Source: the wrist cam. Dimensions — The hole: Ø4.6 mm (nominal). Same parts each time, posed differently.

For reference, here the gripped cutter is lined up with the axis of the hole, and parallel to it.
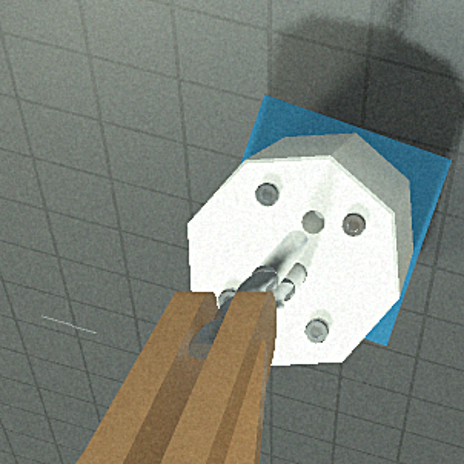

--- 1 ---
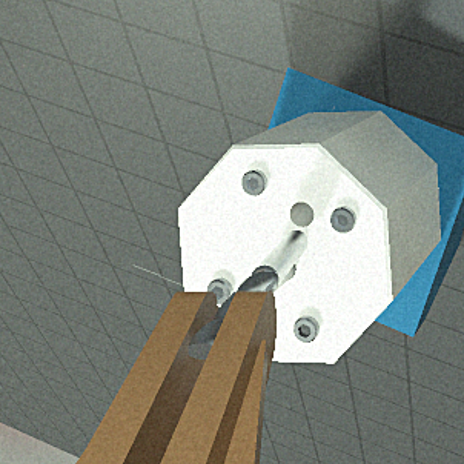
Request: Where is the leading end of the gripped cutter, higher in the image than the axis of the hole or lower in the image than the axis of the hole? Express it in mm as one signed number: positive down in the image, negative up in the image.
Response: 4.0
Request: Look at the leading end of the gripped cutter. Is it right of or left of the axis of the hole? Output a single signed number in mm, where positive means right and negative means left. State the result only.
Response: 0.3
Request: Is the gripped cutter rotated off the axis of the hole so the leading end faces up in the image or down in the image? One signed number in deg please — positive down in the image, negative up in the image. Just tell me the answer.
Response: 3.9
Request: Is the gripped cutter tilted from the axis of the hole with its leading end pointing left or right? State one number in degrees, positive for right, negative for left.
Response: -11.0

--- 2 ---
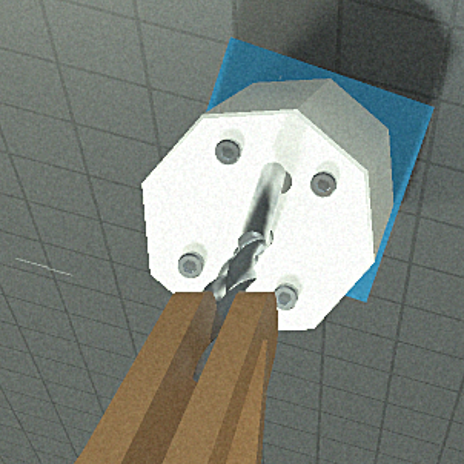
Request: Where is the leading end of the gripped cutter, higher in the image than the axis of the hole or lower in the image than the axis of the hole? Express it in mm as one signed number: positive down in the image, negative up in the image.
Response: -2.3
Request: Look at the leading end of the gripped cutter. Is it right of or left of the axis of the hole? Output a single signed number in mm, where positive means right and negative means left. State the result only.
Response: -0.4
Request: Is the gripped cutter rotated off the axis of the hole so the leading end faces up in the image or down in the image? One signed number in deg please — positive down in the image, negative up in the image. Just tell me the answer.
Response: -12.1
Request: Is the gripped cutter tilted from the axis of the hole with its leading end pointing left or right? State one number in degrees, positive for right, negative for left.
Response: -4.5

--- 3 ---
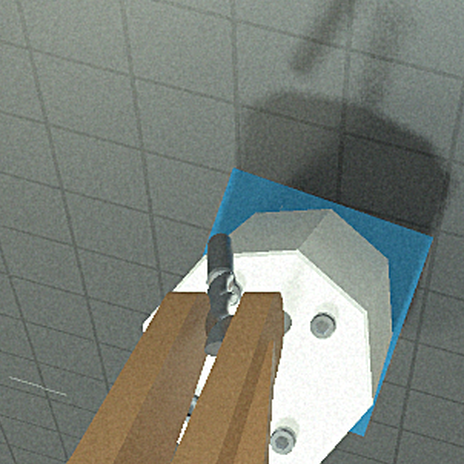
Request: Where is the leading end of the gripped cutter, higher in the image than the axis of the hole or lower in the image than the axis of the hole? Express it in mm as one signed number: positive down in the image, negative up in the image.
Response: -14.7
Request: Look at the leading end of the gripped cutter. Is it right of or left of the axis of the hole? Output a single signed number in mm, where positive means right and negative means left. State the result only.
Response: -9.4
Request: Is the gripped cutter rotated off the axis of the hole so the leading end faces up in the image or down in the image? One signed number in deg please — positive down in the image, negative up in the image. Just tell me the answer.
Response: 0.2
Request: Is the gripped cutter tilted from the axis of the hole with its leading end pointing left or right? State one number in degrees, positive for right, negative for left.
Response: -16.1

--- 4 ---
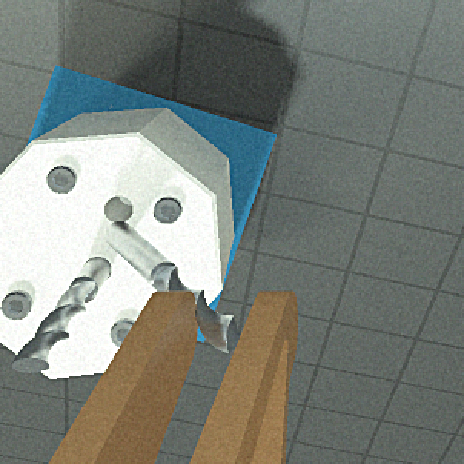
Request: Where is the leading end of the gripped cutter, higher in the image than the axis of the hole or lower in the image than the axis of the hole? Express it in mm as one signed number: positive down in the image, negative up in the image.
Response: 3.7
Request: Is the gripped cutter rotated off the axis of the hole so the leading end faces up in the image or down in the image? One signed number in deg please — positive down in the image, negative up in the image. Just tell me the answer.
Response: -3.3
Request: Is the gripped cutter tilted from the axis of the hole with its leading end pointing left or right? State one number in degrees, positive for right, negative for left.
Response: -24.8

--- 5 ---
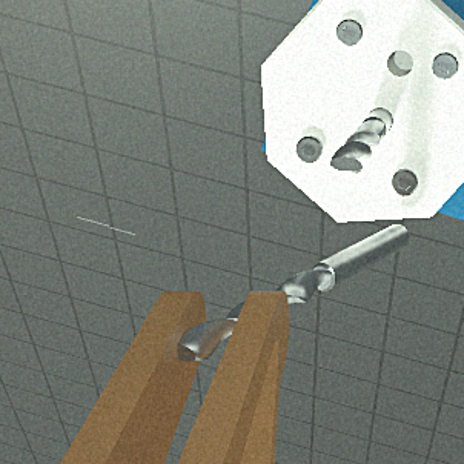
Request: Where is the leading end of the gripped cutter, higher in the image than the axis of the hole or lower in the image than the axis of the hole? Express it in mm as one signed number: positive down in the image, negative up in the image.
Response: 29.4
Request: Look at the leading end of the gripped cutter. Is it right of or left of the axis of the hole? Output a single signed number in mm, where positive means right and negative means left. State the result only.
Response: 0.1
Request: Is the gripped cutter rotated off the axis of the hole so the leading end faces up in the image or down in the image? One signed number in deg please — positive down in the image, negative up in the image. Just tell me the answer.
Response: -0.6
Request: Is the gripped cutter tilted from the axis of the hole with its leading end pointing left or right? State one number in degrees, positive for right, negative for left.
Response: 22.8

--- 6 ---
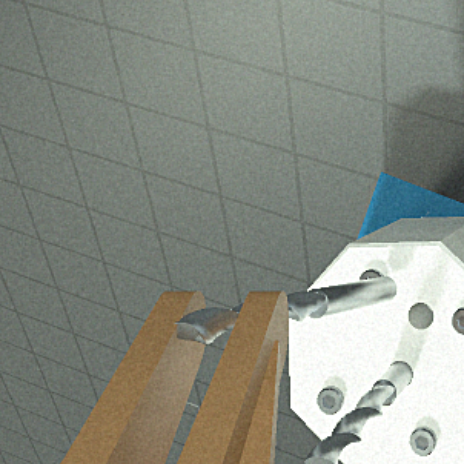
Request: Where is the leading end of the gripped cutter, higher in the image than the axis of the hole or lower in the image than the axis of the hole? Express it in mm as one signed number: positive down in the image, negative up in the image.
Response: -5.0
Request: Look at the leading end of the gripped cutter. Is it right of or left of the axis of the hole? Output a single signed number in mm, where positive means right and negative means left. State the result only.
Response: -5.4
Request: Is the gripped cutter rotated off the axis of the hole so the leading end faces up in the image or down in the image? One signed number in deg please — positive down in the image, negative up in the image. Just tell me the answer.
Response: 5.3
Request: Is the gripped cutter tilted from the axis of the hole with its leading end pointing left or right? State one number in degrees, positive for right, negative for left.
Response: 10.4

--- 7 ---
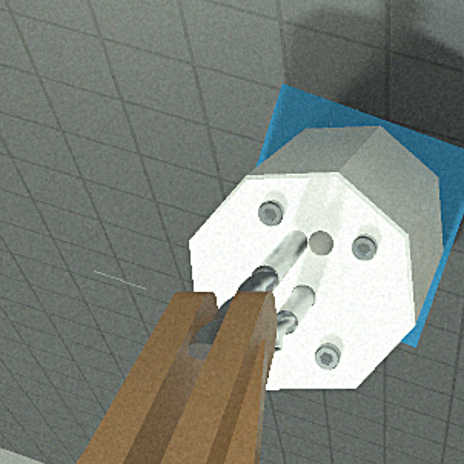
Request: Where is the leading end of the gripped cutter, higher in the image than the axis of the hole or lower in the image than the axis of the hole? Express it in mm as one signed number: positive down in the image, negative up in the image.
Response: -0.7
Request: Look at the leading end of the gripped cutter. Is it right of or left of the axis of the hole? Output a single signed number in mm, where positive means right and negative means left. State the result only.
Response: -3.9
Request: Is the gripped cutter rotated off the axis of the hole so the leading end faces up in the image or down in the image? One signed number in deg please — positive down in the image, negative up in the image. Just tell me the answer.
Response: 6.5
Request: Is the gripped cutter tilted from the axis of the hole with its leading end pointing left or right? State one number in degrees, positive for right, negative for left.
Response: -5.4
